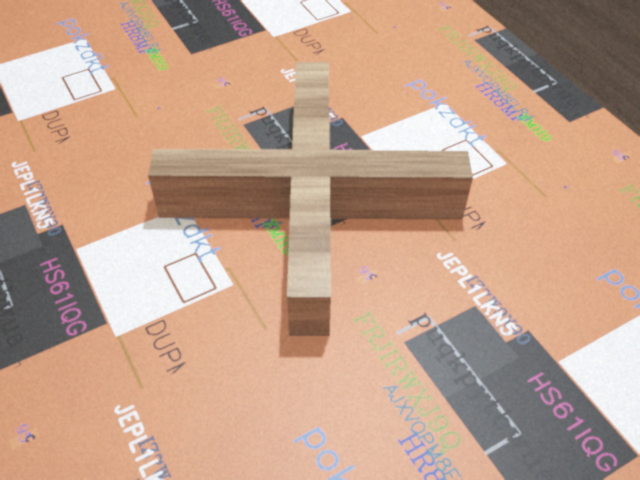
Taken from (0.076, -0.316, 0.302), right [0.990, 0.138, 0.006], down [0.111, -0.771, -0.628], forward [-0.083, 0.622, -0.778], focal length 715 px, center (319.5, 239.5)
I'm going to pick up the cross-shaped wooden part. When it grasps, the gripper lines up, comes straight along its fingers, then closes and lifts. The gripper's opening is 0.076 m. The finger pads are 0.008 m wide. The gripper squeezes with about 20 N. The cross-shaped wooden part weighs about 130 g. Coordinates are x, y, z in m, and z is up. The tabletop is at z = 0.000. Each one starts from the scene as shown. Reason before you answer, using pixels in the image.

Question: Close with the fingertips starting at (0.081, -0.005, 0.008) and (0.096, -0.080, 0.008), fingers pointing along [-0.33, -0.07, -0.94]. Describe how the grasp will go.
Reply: Open fingertips: (398, 147) and (418, 249)
Their height above the table: 0.008 m
Way in: clear.
The fingers overlap it by 0.029 m from their tips.
Width at the pads: 0.020 m
Once gripped, the pads press on it head-on.
Weight: about 130 g
Center of mass: (310, 184)
The pads can hold that.
Answer: It's held firmly, and lifts cleanly.

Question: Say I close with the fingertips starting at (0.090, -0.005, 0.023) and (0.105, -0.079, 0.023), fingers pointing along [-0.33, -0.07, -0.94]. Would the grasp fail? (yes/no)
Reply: Open fingertips: (416, 129) and (439, 231)
Their height above the table: 0.023 m
Way in: clear.
The fingers overlap it by 0.013 m from their tips.
Width at the pads: 0.020 m
Once gripped, the pads press on it head-on.
Weight: about 130 g
Center of mass: (310, 184)
The pads can hold that.
Answer: no

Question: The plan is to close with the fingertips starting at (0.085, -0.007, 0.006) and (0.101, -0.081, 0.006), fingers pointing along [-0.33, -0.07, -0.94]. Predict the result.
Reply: Open fingertips: (405, 153) and (425, 255)
Their height above the table: 0.006 m
Way in: clear.
The fingers overlap it by 0.031 m from their tips.
Width at the pads: 0.020 m
Once gripped, the pads press on it head-on.
Weight: about 130 g
Center of mass: (310, 184)
The pads can hold that.
Answer: It's held firmly, and lifts cleanly.

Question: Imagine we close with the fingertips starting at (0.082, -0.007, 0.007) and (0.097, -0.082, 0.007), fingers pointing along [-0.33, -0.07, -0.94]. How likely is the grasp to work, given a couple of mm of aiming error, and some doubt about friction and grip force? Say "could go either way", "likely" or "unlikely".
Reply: Open fingertips: (399, 150) and (419, 252)
Their height above the table: 0.007 m
Way in: clear.
The fingers overlap it by 0.029 m from their tips.
Width at the pads: 0.020 m
Once gripped, the pads press on it head-on.
Weight: about 130 g
Center of mass: (310, 184)
The pads can hold that.
Answer: likely
